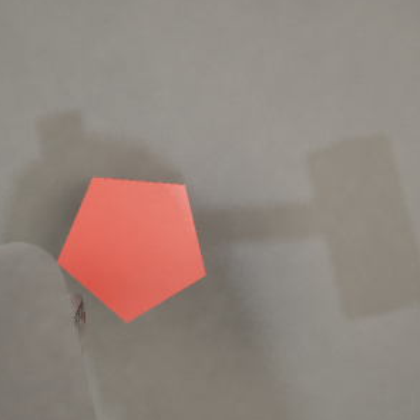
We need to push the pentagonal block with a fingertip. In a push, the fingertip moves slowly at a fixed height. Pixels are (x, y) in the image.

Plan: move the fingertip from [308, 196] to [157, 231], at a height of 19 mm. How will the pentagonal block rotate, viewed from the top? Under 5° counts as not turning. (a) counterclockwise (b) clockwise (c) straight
c
